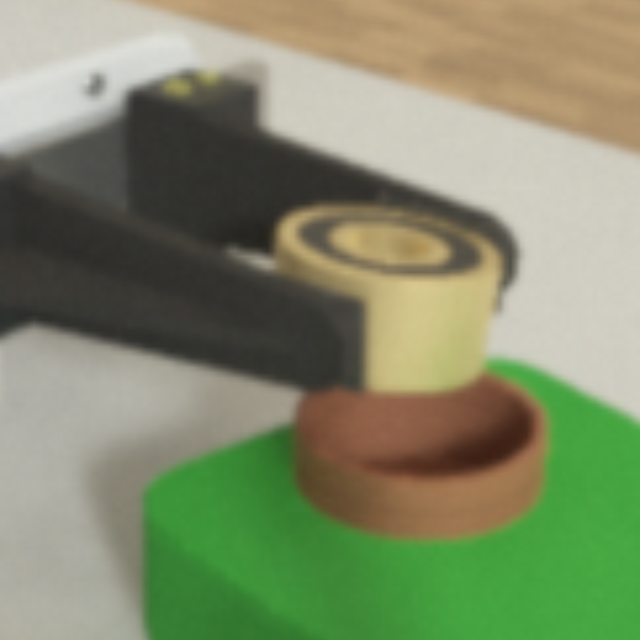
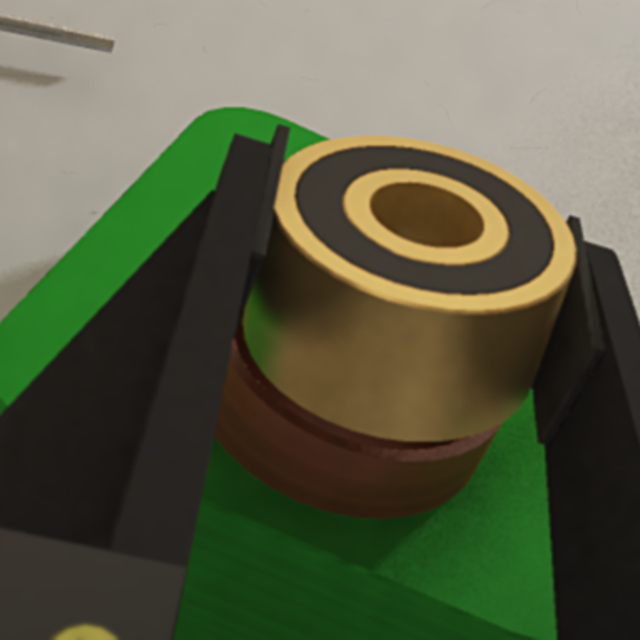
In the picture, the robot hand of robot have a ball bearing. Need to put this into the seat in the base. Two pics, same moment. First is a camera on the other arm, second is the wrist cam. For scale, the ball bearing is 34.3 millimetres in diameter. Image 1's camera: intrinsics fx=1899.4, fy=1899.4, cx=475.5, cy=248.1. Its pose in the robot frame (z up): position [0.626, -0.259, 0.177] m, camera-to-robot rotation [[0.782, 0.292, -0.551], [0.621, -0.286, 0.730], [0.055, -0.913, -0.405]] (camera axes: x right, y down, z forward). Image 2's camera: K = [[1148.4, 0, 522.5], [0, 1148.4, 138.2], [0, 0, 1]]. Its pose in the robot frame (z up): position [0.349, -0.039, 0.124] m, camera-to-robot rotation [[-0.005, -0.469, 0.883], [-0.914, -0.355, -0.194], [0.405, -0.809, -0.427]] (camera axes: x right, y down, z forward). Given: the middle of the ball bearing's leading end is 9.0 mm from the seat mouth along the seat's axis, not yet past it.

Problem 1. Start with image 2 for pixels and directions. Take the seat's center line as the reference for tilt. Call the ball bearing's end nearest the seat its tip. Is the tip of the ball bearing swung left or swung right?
It's swung right.
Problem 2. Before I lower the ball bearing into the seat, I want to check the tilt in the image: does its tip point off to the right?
Yes
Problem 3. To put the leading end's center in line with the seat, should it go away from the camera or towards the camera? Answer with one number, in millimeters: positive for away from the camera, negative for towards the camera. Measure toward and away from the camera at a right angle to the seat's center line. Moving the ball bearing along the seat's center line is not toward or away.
+9.1
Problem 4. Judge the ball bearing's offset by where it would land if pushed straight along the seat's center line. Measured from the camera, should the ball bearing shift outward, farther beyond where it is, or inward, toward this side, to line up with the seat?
Outward
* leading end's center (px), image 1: (374, 347)
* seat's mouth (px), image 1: (421, 417)
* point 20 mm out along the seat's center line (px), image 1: (427, 300)
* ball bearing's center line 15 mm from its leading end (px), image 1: (388, 256)
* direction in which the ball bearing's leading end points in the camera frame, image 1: [-0.16, 0.94, 0.31]
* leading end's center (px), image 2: (393, 335)
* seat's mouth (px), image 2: (369, 340)
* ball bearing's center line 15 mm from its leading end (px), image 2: (423, 229)
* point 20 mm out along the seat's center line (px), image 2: (427, 217)
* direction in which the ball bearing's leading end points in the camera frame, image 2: [-0.27, 0.86, 0.44]
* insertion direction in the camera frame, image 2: [-0.40, 0.81, 0.43]
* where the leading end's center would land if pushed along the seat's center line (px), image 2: (366, 391)
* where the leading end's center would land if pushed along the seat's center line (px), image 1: (372, 398)
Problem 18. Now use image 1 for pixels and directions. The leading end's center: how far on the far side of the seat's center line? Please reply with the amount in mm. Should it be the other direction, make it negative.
+5.4
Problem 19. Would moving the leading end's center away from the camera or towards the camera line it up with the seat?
towards
